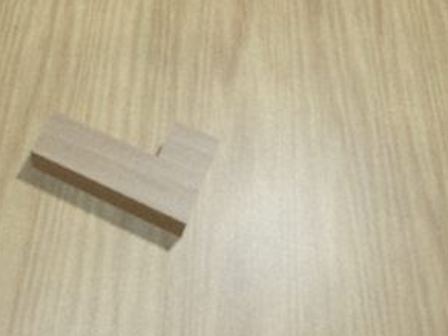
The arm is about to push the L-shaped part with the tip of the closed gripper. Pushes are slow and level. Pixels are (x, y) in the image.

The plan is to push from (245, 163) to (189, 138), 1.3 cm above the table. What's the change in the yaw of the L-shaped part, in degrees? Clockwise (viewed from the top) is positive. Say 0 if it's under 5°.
-16
